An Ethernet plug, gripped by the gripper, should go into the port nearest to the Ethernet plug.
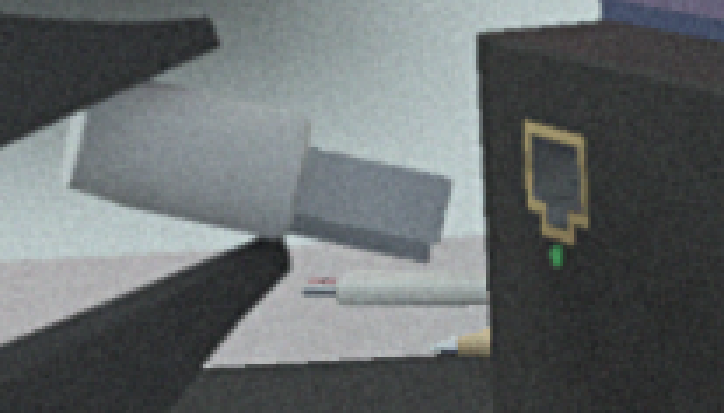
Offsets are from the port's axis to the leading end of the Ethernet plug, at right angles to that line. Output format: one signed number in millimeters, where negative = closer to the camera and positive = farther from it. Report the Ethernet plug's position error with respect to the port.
-1.8
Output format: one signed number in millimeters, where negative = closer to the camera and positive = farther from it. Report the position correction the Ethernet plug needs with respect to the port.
1.8
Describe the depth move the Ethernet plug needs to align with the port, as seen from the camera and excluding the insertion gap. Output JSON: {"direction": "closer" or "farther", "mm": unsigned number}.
{"direction": "farther", "mm": 1.8}
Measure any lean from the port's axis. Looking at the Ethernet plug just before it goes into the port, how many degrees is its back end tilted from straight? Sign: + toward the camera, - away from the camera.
-10°
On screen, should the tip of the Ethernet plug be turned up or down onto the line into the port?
up
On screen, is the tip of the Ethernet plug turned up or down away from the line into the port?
down
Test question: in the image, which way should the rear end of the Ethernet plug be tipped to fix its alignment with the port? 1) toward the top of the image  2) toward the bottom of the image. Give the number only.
2
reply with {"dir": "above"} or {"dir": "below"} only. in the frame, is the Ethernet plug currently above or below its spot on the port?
{"dir": "below"}
